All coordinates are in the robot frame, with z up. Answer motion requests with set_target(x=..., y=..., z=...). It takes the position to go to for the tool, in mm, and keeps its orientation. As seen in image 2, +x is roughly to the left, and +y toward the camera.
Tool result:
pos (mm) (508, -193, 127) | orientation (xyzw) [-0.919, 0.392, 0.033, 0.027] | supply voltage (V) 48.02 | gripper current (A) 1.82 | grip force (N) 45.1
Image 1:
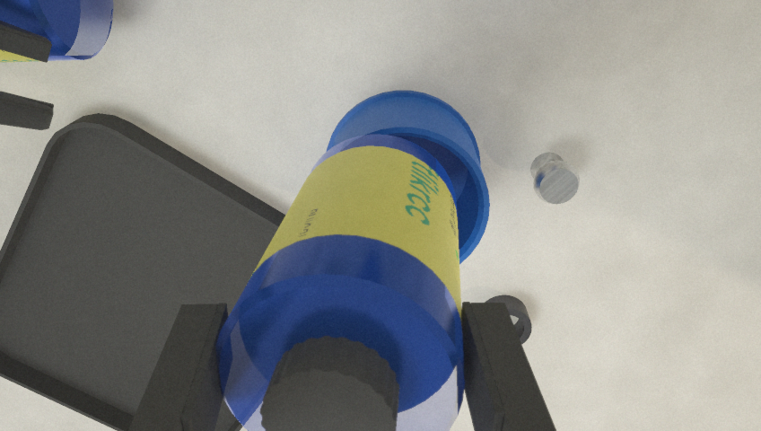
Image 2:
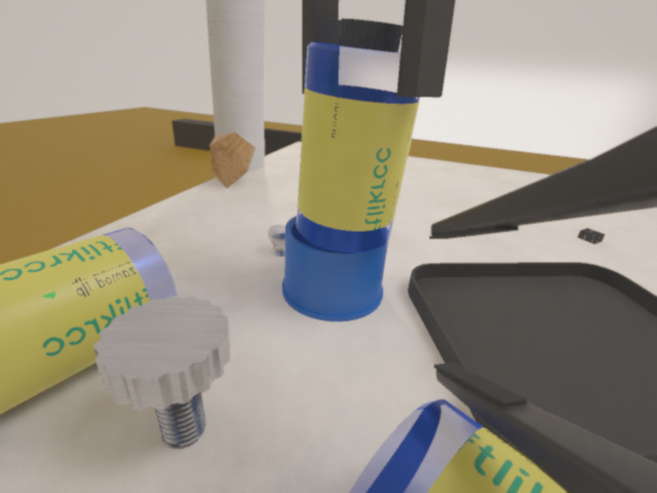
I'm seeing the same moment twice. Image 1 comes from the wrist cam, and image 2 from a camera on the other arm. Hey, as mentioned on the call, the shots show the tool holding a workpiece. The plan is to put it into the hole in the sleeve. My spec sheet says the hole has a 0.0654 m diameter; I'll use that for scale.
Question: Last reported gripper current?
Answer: 1.82 A
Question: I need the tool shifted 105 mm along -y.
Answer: set_target(x=508, y=-298, z=127)
